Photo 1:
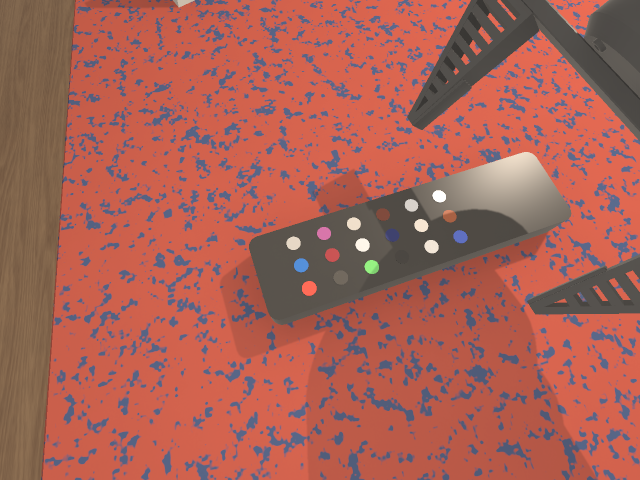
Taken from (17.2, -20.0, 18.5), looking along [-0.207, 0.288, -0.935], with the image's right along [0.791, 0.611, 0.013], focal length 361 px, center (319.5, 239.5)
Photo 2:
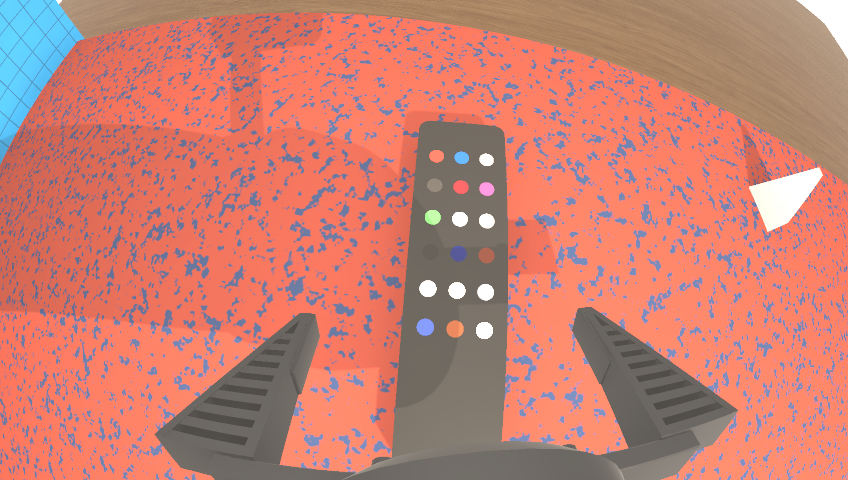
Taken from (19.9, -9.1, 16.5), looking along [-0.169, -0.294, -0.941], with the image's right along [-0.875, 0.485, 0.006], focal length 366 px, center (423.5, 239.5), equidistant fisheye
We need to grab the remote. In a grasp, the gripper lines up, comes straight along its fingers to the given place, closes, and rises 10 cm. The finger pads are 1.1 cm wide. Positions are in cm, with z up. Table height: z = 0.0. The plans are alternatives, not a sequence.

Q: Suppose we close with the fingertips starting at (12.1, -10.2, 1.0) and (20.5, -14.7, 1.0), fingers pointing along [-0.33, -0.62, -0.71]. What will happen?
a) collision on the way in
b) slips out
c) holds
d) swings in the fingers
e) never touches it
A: c

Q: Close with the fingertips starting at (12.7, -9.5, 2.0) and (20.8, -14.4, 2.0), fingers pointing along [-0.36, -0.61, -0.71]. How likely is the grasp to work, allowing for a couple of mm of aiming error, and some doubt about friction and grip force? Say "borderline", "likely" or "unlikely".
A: borderline

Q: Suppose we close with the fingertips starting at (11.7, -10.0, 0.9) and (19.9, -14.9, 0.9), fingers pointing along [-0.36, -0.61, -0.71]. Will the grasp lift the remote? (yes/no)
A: yes

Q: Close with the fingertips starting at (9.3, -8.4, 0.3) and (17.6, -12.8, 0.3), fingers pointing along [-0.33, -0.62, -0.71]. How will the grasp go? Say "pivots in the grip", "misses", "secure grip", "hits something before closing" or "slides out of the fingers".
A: hits something before closing
